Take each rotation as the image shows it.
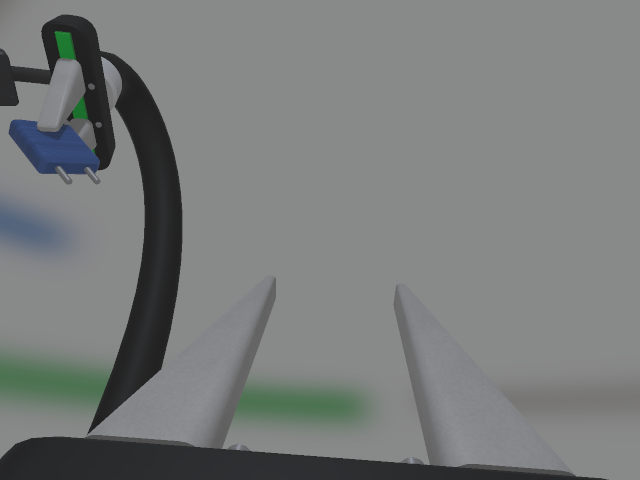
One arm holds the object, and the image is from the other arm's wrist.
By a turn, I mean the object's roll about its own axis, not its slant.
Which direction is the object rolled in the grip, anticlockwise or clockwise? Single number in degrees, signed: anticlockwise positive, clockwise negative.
-18
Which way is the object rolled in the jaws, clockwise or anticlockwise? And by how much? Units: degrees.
18° clockwise
